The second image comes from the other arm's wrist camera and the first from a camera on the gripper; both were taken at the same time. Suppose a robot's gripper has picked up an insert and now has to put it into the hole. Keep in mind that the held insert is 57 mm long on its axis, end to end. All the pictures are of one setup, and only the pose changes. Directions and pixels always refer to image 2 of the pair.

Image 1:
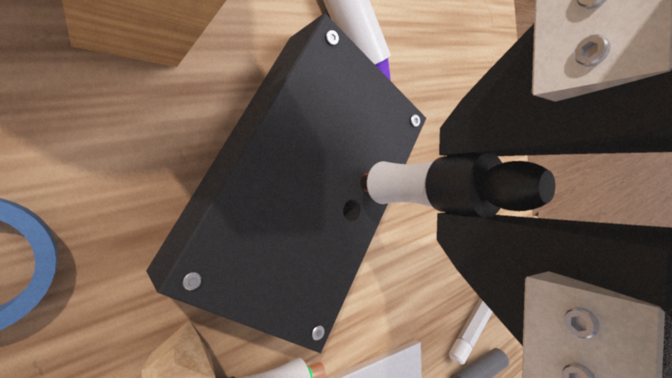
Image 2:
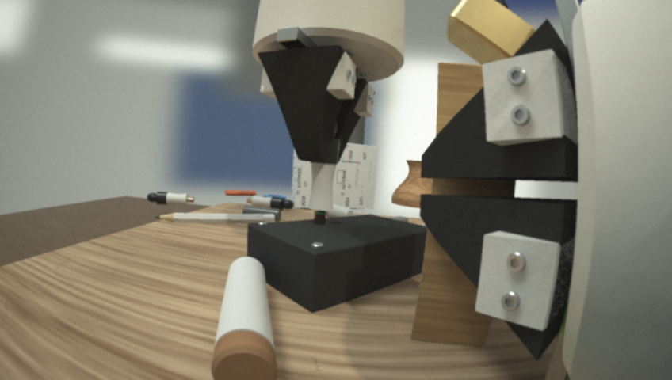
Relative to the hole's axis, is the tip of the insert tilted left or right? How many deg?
0°

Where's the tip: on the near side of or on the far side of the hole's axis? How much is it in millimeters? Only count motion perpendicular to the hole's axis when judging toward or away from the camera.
7 mm to the near side

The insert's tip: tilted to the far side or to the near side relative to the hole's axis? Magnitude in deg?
0°

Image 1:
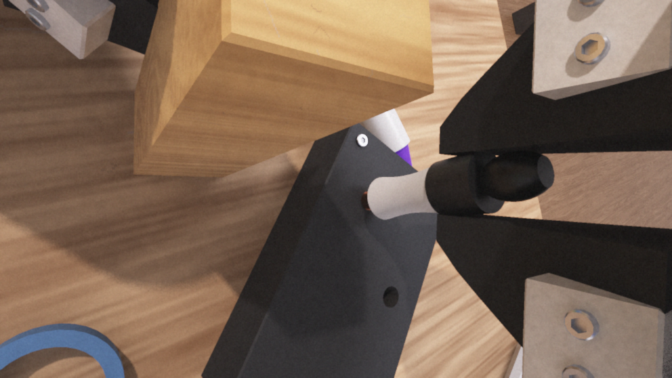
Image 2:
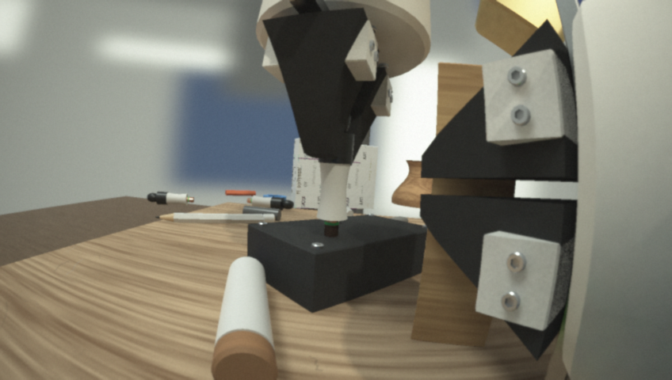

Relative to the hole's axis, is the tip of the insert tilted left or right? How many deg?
1° right

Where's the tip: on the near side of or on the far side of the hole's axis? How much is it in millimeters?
34 mm to the near side

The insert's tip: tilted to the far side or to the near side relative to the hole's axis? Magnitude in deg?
2° to the far side

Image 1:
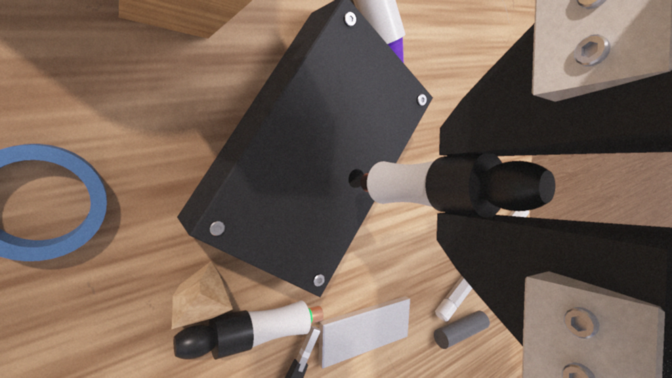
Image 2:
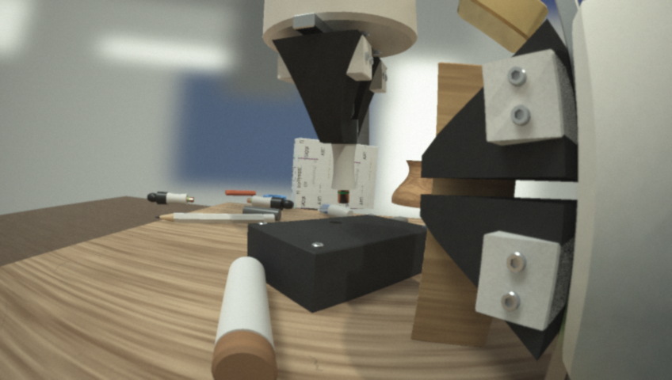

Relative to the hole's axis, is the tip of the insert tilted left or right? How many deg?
4° right

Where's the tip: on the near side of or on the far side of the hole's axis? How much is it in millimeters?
1 mm to the near side

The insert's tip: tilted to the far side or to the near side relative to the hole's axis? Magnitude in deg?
7° to the far side

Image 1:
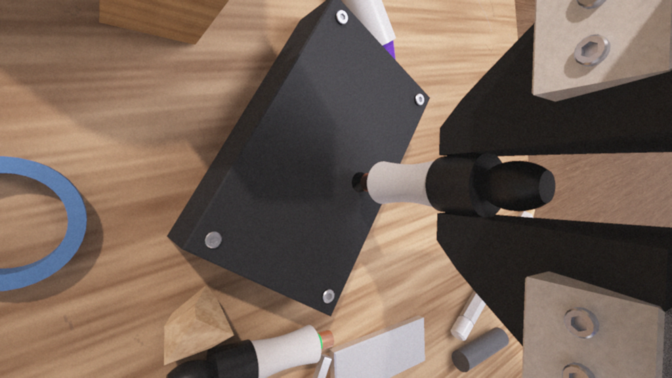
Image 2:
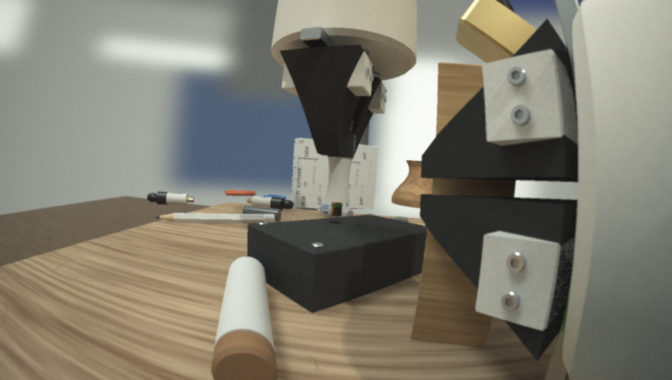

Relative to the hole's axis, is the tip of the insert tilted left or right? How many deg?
0°

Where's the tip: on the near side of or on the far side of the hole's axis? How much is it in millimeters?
0 mm

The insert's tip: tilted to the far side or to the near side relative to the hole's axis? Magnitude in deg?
0°

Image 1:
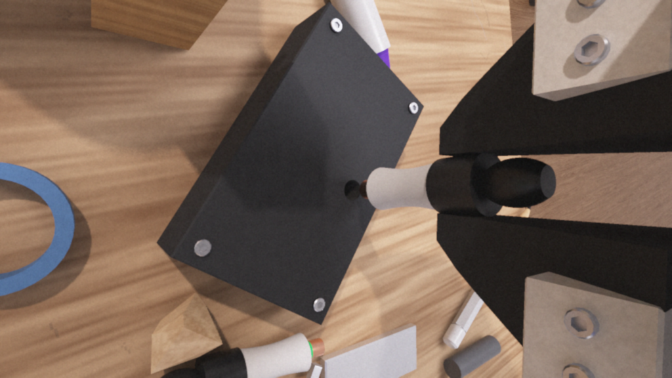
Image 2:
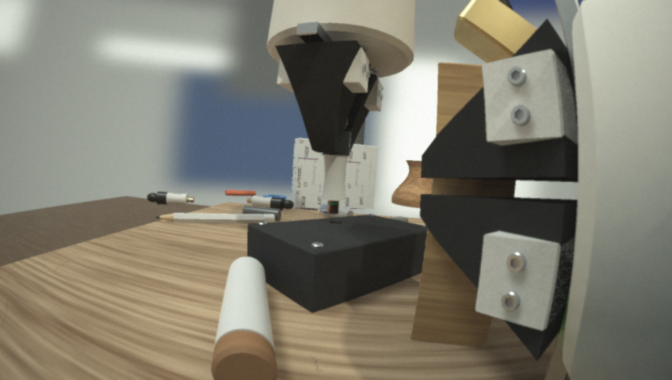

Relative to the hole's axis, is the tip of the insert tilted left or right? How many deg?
1° right

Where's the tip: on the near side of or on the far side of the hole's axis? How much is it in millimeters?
0 mm

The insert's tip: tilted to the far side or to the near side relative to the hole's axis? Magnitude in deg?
3° to the far side

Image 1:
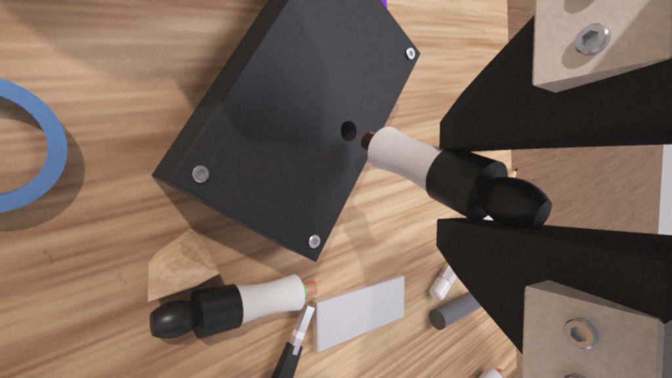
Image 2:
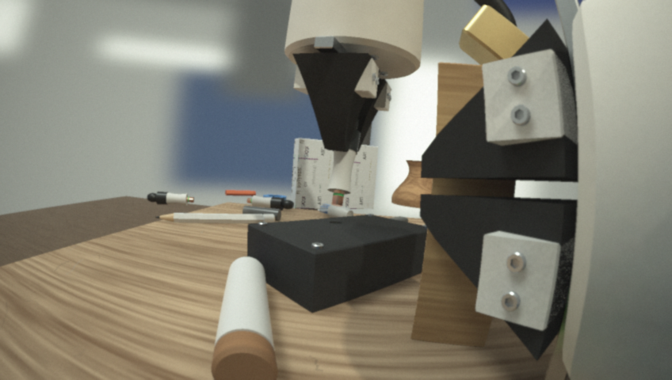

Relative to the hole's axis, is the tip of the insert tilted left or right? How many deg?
4° left

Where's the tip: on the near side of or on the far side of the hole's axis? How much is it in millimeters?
4 mm to the far side

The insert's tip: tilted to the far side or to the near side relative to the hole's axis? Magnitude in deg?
16° to the near side
